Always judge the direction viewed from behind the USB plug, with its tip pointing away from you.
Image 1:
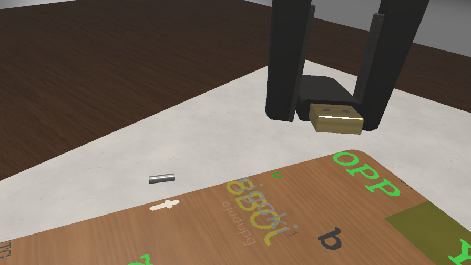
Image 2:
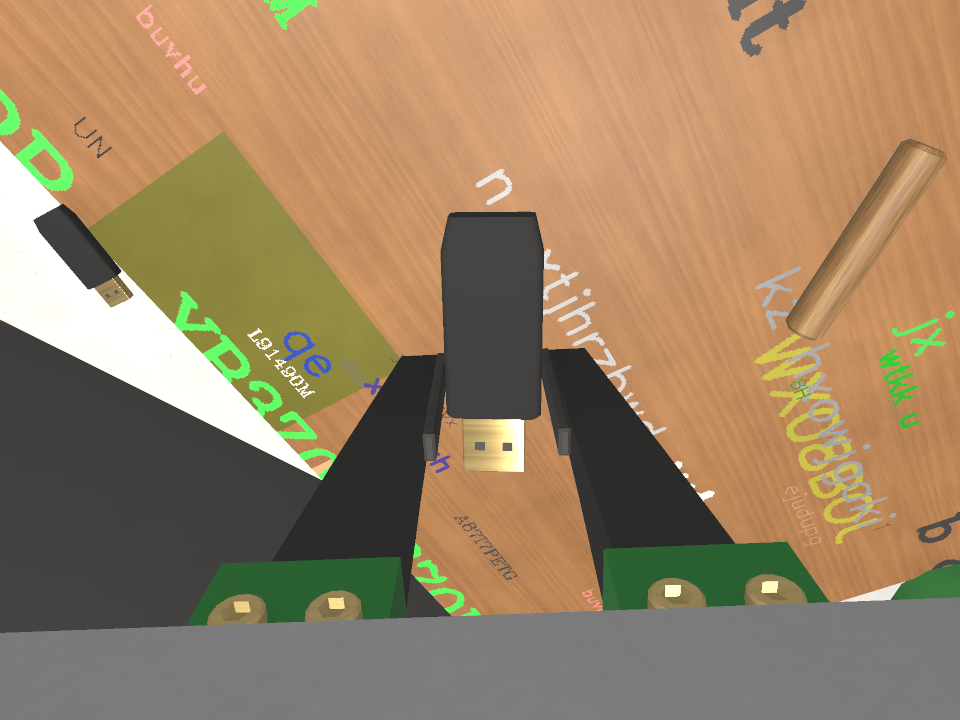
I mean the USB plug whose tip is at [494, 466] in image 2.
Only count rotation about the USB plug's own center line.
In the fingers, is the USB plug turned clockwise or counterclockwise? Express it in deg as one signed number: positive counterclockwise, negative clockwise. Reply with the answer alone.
-4
